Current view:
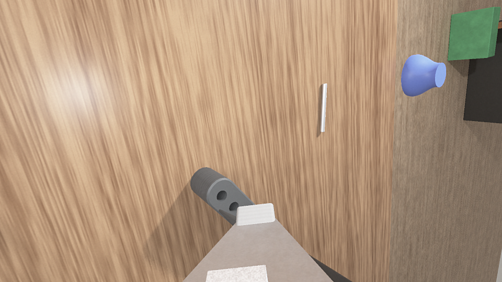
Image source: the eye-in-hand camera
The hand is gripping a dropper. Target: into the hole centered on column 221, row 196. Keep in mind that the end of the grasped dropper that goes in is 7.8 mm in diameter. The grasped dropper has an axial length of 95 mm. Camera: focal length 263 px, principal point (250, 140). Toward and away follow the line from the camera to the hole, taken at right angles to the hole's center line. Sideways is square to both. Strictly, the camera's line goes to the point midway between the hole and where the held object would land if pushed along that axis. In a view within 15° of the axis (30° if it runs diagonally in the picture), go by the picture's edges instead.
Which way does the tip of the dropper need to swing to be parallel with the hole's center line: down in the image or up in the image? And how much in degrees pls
up, 2 degrees

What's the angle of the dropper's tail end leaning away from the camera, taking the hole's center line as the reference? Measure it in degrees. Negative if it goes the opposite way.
-4

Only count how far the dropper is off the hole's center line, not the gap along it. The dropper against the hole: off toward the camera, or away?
toward the camera

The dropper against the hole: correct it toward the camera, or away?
away

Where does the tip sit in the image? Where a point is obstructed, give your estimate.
(219, 210)

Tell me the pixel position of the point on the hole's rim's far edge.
(225, 198)

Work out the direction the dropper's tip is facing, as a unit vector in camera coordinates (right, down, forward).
[-0.54, -0.09, 0.84]

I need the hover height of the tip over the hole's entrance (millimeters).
36.5 mm

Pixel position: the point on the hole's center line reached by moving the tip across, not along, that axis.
(247, 214)

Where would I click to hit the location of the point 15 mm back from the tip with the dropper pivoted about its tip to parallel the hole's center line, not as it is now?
(231, 220)

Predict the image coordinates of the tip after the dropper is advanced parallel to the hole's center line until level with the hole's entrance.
(196, 191)
